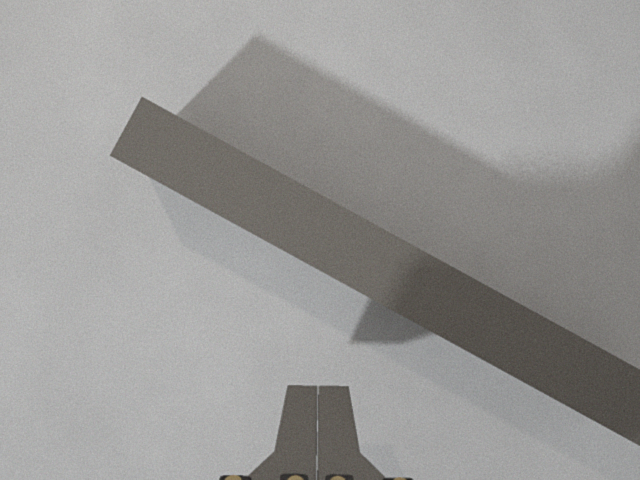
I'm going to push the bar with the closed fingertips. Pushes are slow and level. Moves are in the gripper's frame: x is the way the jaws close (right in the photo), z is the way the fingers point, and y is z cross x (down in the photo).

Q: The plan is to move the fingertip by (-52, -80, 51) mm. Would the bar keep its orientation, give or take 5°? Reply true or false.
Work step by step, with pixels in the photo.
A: The push goes from (317, 399) to (154, 91).
In the photo, it goes mostly up.
The center of mass is at (388, 270).
The push's line passes left of the center of mass.
Pushing up, left of the center of mass, turns it clockwise.
Answer: false

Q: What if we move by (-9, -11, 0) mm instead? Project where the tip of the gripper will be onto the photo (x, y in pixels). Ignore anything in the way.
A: (286, 374)

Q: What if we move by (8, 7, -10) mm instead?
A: (344, 443)

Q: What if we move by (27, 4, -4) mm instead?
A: (404, 420)

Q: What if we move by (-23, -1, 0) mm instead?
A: (242, 395)

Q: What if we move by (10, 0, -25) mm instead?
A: (353, 479)

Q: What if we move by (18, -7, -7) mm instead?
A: (379, 406)
